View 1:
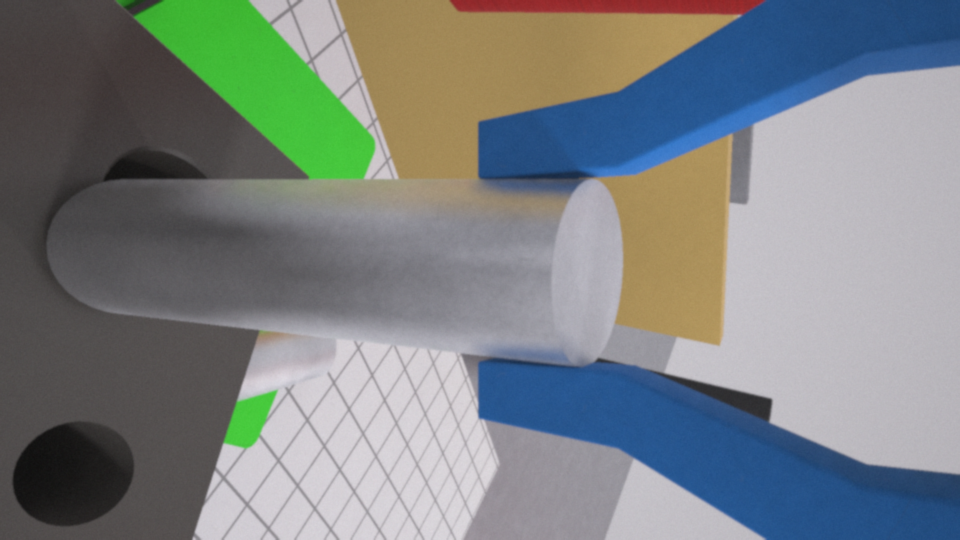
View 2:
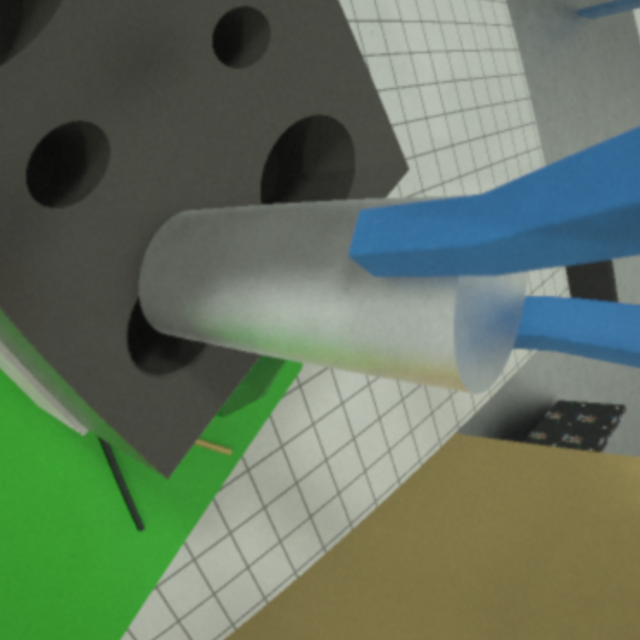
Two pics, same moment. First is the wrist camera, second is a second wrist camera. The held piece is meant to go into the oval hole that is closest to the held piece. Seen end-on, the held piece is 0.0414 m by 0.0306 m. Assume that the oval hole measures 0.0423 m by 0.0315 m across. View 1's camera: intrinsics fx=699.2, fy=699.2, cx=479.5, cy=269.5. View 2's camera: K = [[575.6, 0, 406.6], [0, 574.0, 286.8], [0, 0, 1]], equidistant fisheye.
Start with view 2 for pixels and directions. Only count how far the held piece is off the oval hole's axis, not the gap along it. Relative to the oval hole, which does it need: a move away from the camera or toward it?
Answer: away

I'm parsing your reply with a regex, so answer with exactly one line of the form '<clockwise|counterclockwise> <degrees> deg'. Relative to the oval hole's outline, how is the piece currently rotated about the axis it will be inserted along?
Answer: counterclockwise 23 deg

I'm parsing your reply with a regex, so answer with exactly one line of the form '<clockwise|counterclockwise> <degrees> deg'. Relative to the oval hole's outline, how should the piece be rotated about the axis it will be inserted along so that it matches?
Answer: clockwise 23 deg

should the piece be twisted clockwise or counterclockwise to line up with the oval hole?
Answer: clockwise

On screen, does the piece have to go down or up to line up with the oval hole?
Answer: Down
